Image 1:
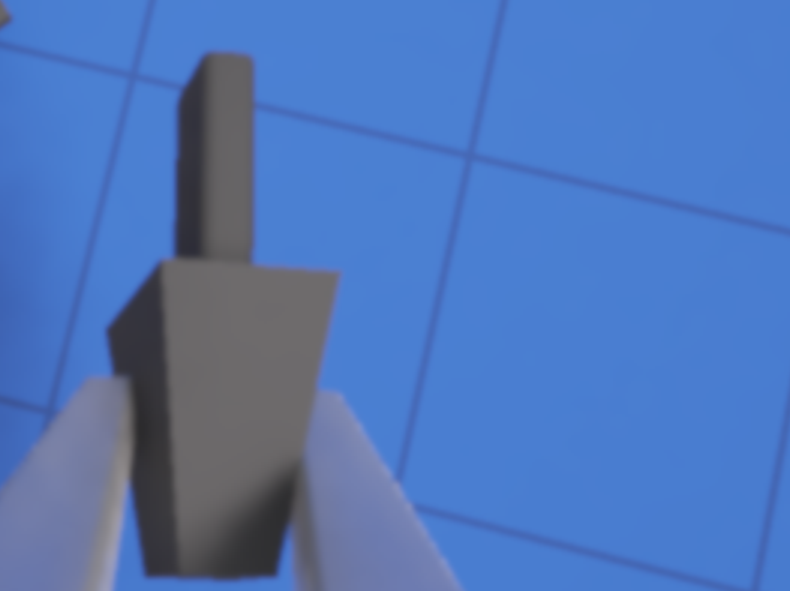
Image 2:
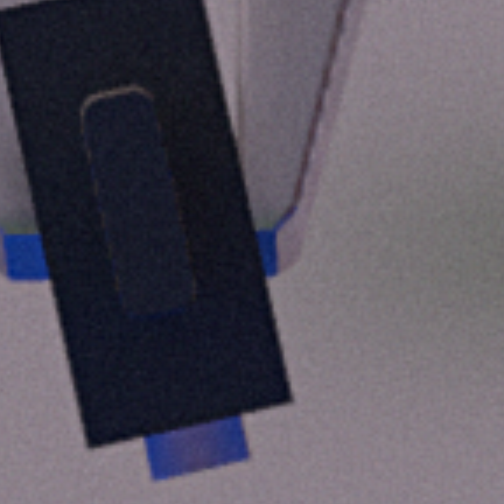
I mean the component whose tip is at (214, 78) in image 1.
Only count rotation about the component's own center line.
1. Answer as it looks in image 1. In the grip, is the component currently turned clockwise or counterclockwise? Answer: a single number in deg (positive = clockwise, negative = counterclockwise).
+12
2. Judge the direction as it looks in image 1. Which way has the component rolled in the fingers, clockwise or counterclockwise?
Clockwise
